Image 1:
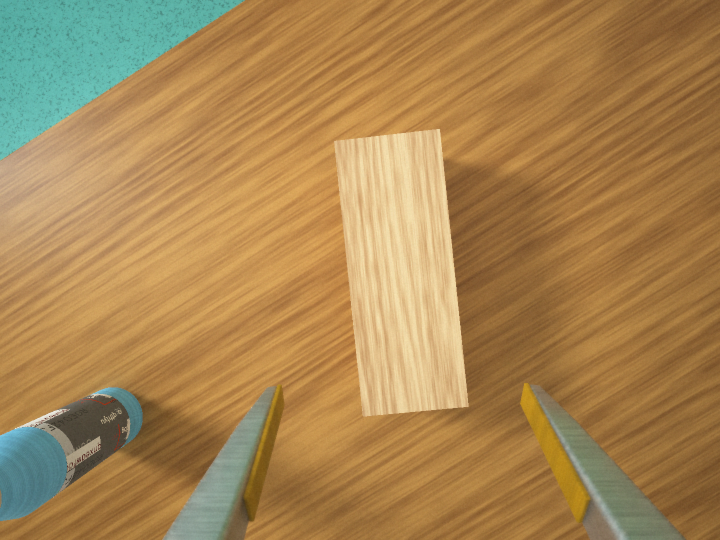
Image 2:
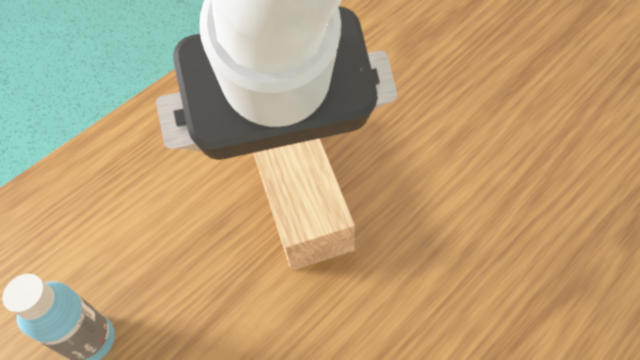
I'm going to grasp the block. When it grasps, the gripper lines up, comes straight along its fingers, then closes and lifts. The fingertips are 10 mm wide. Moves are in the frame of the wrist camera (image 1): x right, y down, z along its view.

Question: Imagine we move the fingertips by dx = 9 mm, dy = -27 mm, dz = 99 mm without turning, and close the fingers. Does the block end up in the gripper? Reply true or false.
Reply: true

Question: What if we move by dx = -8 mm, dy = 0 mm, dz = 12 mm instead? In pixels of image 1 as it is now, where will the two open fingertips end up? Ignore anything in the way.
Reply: (268, 384) and (486, 382)

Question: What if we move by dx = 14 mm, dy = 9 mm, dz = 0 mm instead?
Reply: (323, 420) and (562, 419)

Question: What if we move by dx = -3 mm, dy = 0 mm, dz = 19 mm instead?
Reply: (285, 378) and (493, 377)

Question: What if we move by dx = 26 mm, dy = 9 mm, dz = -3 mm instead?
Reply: (357, 422) and (603, 421)
